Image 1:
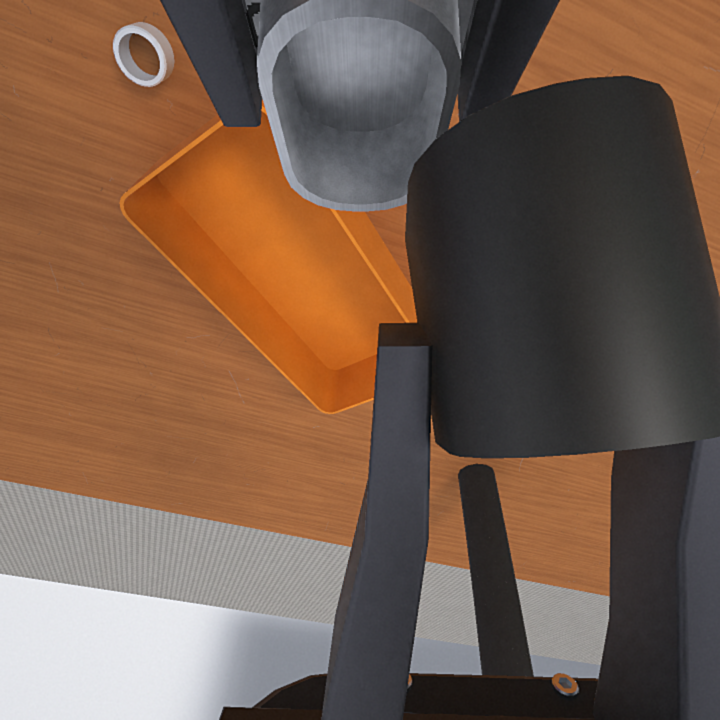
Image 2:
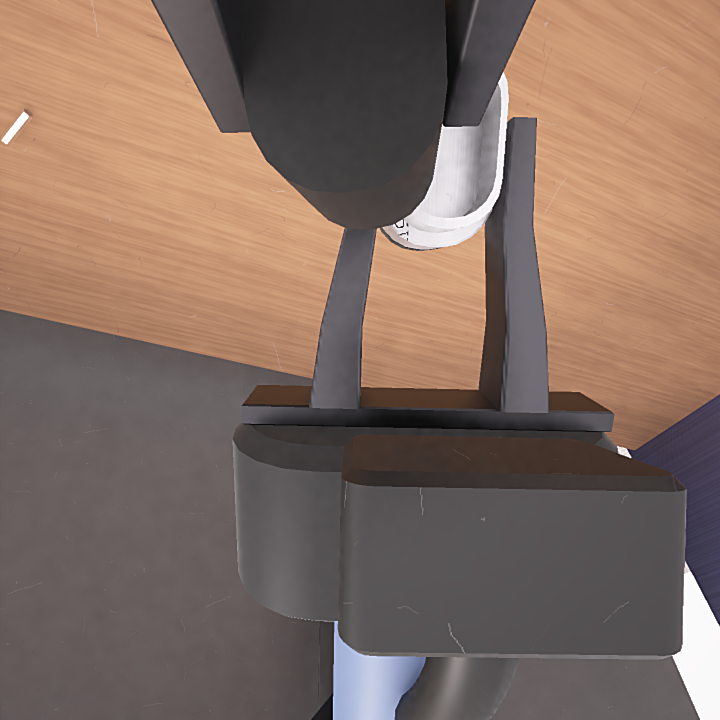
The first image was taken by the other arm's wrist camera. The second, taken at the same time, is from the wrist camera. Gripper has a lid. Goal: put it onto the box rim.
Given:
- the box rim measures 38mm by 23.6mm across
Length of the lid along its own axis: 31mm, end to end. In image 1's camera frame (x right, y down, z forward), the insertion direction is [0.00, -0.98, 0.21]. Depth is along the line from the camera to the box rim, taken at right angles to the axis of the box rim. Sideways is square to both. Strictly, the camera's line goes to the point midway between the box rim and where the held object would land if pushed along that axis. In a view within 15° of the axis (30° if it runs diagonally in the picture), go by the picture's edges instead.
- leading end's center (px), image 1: (509, 196)
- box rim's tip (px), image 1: (360, 136)
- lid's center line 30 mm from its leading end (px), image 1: (550, 423)
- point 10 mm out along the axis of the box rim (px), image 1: (360, 202)
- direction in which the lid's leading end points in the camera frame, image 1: [-0.13, -0.98, 0.13]
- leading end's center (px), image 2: (364, 122)
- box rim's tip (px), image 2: (452, 139)
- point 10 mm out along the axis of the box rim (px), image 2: (463, 125)
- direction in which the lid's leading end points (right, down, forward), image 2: [0.12, -0.13, 0.99]
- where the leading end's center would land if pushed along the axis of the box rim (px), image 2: (363, 135)
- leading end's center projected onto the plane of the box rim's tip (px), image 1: (504, 137)
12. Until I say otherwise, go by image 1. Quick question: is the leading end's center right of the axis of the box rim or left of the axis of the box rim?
right
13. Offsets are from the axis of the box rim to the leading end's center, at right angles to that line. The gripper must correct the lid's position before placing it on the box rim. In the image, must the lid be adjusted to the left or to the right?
To the left
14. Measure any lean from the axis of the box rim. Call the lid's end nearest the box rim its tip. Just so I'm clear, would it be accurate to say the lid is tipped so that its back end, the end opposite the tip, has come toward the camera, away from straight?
No
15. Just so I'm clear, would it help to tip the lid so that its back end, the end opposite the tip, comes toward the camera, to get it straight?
Yes
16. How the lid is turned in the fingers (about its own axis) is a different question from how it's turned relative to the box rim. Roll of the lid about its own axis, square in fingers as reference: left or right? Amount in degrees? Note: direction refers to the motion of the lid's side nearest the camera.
left, 1.5°
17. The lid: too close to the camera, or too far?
Too far
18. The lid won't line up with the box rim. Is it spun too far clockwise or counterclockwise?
It's spun 4.3° too far counterclockwise.
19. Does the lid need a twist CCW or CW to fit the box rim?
It needs a 4.3° twist CW.
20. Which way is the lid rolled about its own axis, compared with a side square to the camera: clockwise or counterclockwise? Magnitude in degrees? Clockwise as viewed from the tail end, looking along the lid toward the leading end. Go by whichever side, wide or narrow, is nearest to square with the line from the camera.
clockwise, 18.3°
